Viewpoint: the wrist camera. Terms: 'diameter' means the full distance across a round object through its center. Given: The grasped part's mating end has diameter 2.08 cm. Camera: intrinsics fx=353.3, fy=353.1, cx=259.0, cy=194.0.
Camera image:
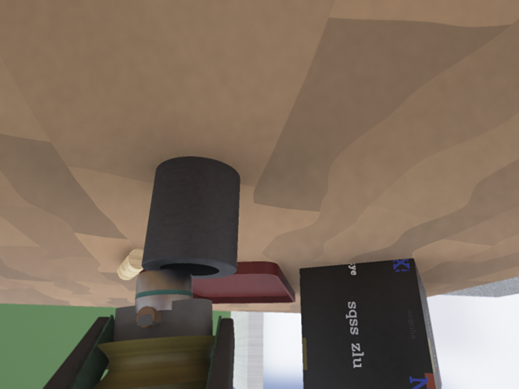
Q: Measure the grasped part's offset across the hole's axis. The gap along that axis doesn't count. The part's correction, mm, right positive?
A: 9.1 mm

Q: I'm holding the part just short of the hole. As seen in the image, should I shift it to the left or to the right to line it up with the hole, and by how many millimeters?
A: To the right, 9.1 mm

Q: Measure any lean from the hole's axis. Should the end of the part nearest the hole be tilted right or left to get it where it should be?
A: right

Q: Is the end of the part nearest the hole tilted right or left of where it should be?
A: left

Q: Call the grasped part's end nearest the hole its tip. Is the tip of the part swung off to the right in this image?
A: No.

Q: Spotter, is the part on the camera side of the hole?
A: No
